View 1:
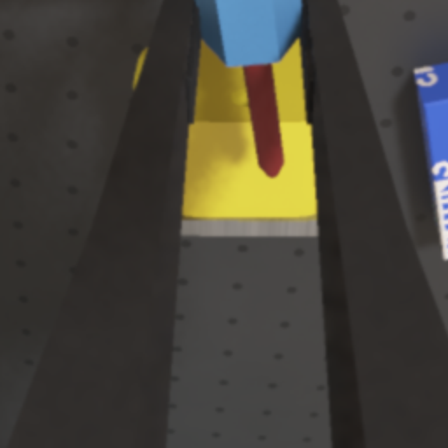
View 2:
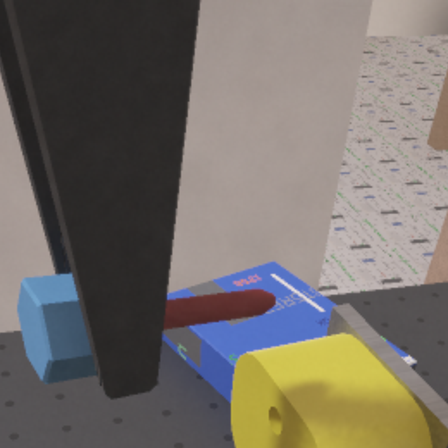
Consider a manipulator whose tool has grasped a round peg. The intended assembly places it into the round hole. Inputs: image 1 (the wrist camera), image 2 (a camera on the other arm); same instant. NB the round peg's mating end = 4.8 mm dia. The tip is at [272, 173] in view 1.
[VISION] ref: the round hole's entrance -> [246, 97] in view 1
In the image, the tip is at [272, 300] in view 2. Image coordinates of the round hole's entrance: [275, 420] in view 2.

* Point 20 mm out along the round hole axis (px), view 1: [246, 11]
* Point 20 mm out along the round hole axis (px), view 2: [188, 441]
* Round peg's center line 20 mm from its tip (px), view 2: [177, 313]
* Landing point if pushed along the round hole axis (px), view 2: [280, 298]
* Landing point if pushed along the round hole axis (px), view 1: [272, 180]
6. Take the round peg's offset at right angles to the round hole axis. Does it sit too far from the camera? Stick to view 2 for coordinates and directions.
No.
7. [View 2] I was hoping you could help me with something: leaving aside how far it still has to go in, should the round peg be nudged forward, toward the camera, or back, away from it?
back
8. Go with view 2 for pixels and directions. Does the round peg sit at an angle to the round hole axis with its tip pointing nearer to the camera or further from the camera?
Further
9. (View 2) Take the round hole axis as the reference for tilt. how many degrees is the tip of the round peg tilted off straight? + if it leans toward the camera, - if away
-9°
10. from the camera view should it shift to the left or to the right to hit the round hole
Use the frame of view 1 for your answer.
to the left
